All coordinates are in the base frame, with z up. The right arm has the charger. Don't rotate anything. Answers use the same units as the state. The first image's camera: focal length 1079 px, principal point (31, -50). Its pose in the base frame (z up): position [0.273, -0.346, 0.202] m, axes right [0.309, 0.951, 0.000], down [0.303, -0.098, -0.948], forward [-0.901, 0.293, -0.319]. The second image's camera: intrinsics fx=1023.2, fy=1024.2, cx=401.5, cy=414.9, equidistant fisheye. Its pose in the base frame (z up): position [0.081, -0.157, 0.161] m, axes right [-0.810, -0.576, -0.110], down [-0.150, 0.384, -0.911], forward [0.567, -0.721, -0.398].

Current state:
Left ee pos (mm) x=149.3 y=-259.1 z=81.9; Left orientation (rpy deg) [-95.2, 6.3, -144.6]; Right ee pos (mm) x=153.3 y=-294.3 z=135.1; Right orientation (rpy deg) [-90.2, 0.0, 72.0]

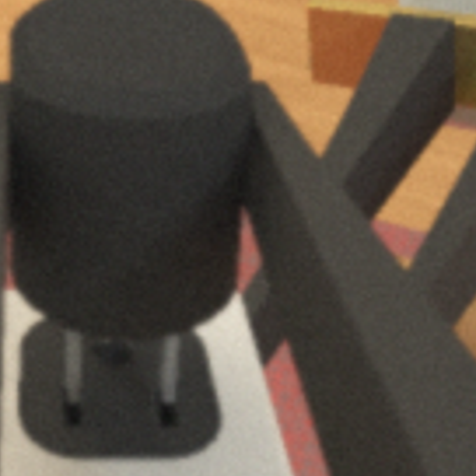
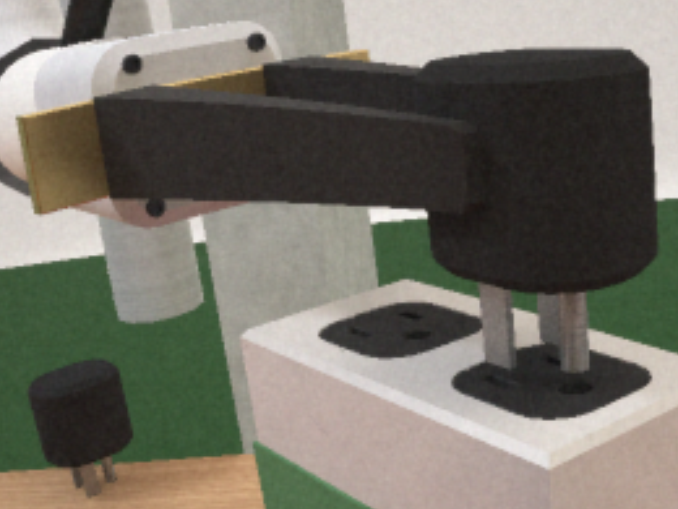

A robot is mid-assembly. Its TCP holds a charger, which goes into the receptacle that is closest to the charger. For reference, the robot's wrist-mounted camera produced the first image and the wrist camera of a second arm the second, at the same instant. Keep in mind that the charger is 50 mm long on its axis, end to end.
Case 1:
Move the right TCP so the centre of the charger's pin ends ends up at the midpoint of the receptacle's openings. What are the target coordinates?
x=153.4 y=-294.3 z=132.2
